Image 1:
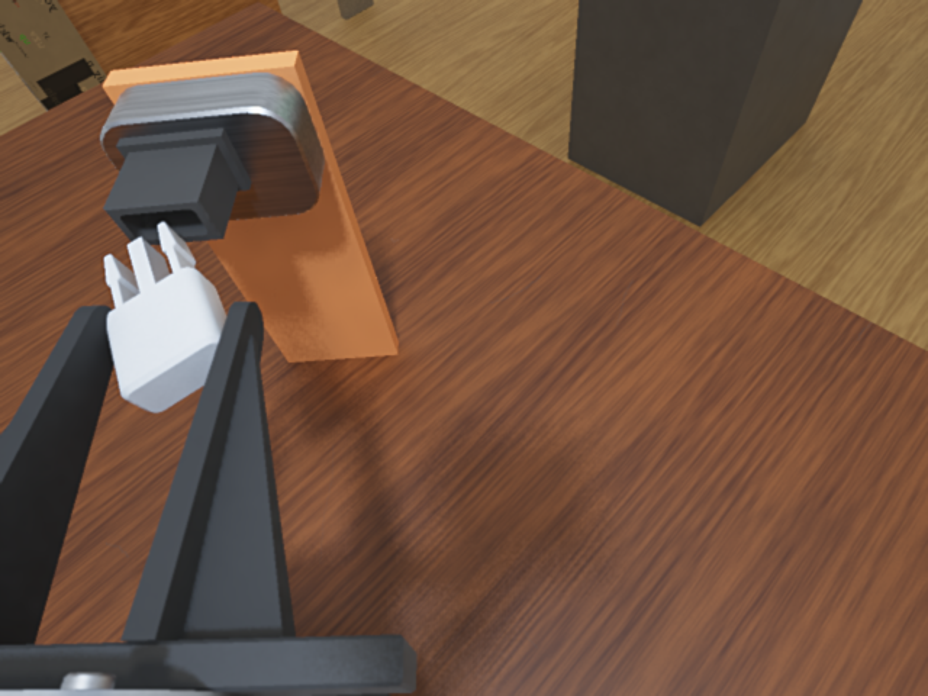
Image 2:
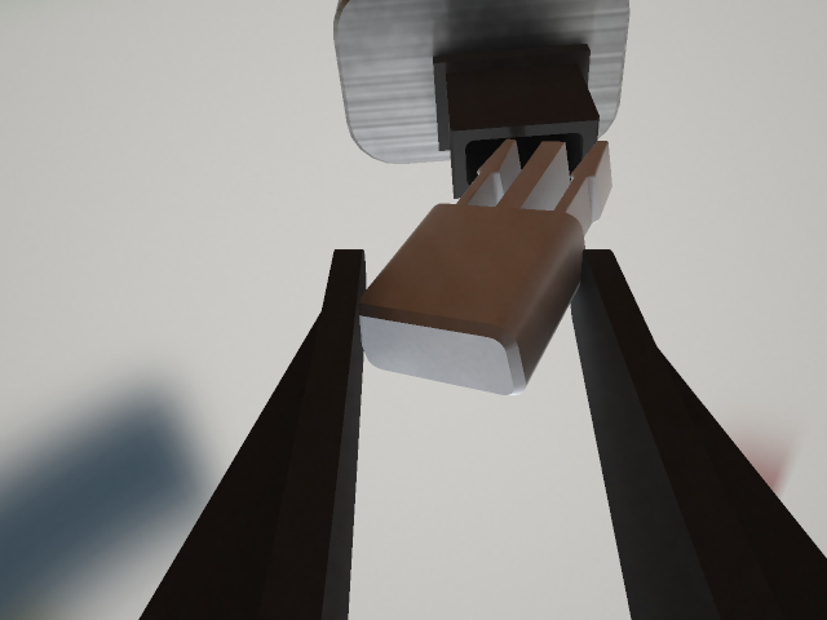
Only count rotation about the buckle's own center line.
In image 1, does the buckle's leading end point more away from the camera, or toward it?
Away
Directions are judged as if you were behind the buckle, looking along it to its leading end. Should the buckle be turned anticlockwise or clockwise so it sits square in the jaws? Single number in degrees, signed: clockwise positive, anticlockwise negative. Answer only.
+16
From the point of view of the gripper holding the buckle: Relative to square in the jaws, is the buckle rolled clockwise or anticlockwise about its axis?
Anticlockwise
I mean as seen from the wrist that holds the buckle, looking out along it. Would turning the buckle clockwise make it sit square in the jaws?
Yes
